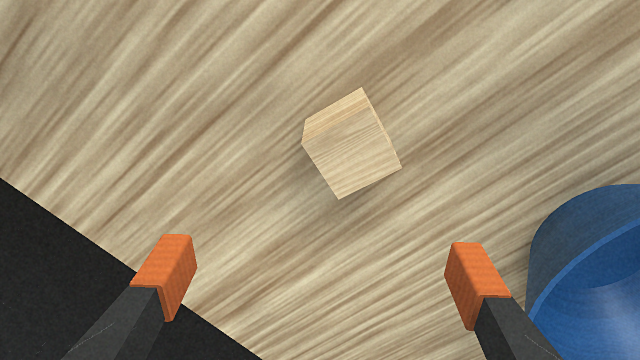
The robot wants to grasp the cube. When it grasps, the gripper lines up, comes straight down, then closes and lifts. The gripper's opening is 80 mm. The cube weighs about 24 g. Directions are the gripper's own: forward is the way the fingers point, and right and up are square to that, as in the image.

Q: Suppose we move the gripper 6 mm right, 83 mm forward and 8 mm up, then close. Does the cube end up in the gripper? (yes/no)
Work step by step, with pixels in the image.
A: Open fingertips: (258, 134) and (413, 138)
Their height above the table: 10 mm
Way in: clear.
The fingers overlap it by 24 mm from their tips.
Width at the pads: 46 mm
Once gripped, the pads press on it about 10° from head-on.
Weight: about 24 g
Center of mass: (350, 142), 0 mm horizontally from the middle of where it's gripped
The pads can hold that.
Answer: yes

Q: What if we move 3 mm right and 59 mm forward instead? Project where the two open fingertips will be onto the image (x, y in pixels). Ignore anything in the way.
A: (244, 169) and (416, 173)

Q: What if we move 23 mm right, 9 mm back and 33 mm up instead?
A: (255, 173) and (576, 182)

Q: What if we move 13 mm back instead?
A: (179, 282) and (461, 291)

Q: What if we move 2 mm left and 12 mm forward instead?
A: (200, 229) and (430, 235)
